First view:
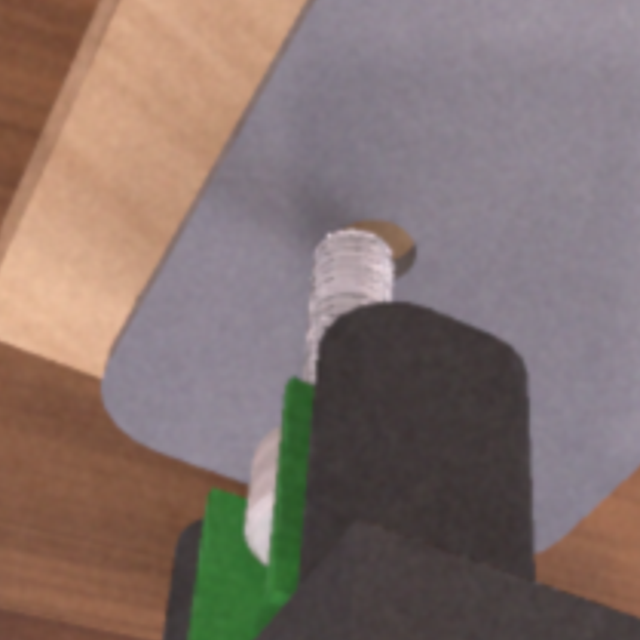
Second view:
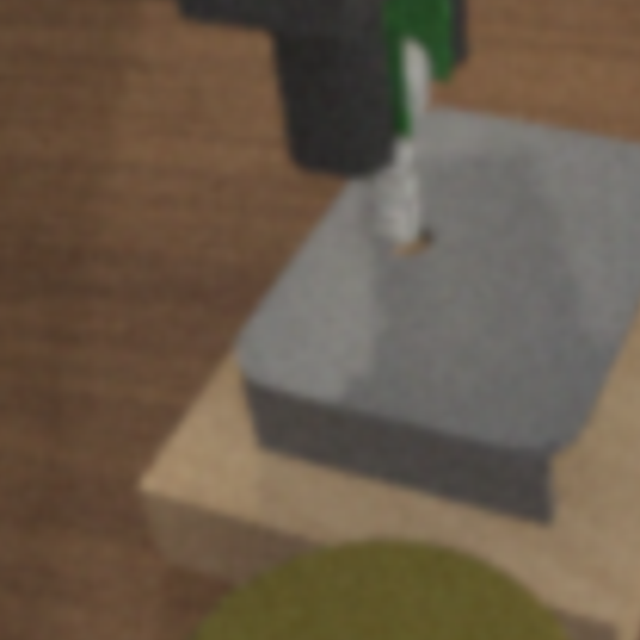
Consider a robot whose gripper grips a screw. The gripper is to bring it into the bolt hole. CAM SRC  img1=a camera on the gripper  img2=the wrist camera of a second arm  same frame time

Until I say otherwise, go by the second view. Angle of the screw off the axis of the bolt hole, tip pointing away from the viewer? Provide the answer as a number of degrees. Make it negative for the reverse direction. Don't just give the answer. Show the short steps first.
If it were straight, the screw would be seen about 52° from end-on
It's seen about 52° from end-on
Its back end leans 52 - 52 = 0°
Final answer: 0
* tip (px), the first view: (353, 258)
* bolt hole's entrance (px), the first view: (374, 252)
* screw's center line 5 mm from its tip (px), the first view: (351, 293)
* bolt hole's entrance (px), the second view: (410, 240)
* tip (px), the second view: (397, 232)
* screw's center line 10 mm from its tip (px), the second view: (392, 186)
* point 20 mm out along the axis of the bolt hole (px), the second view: (399, 146)
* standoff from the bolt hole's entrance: 1.7 mm
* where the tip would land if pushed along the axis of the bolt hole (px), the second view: (398, 239)
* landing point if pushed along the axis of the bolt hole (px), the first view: (354, 246)

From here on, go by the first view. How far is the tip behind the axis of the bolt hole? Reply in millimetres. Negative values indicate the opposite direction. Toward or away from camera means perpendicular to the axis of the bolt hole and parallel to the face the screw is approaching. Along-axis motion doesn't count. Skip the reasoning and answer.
-0.5
